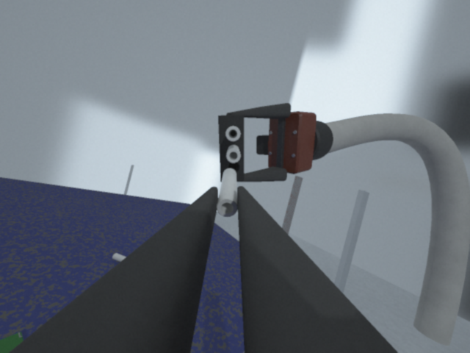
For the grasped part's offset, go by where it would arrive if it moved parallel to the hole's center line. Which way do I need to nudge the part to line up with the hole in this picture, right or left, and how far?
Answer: Right, 4 mm
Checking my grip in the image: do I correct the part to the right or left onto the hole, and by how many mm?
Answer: Right, 4 mm
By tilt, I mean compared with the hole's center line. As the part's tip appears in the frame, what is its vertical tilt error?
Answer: Tip tilted up
